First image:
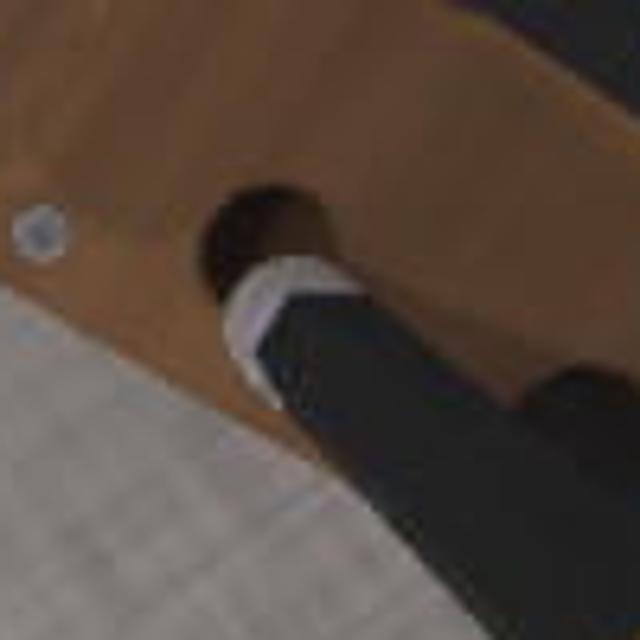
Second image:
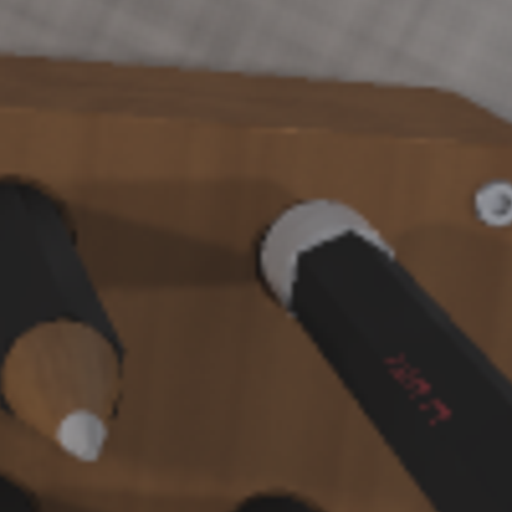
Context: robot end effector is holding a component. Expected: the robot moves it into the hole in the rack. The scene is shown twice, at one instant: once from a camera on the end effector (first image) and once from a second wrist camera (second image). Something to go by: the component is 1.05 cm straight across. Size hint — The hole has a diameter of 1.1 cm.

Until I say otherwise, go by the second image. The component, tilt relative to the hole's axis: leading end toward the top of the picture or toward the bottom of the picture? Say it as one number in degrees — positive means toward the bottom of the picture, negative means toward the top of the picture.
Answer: -4
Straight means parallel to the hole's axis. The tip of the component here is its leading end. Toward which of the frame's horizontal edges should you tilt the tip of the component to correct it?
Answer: Toward the bottom edge
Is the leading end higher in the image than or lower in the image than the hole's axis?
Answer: higher
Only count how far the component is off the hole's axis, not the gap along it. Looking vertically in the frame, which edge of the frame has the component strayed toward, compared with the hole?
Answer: The top edge
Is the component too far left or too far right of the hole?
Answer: left
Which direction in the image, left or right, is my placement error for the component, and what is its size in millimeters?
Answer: Left, 1.4 mm
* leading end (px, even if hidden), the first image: [291, 321]
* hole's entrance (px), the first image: [272, 256]
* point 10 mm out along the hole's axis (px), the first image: [299, 291]
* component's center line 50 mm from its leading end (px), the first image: [472, 492]
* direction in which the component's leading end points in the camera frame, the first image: [0.01, -0.19, 0.98]
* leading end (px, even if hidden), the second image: [315, 251]
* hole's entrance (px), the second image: [313, 263]
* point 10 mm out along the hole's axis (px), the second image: [334, 285]
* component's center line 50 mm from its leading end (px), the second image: [470, 438]
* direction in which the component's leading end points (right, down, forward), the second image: [-0.01, -0.30, 0.95]
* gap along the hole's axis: 7.6 mm
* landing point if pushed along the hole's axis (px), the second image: [300, 235]
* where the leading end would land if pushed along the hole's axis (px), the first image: [271, 293]
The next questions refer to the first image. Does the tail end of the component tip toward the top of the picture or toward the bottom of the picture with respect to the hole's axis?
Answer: up
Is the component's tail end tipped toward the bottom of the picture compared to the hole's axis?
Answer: no
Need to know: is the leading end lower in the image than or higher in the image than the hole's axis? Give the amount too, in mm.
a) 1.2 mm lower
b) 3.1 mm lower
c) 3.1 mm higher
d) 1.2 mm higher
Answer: b
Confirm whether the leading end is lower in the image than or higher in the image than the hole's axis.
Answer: lower
